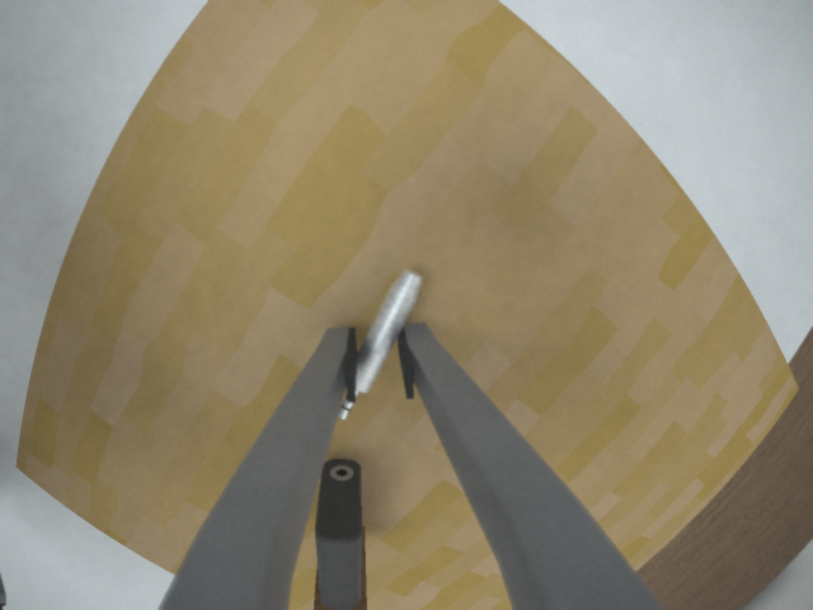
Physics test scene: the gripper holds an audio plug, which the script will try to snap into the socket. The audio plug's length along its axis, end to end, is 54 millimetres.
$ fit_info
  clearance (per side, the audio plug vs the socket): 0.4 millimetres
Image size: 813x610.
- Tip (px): [341, 417]
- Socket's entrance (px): [341, 472]
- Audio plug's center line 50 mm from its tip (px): [407, 285]
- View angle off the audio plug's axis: 58°
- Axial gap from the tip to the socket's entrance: 24 mm
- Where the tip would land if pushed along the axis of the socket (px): [341, 471]
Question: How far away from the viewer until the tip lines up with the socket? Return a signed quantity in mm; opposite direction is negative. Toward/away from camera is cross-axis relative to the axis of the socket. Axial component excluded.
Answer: -1
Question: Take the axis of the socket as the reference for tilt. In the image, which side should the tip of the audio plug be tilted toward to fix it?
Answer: Right
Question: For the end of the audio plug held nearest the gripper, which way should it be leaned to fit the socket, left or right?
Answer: left
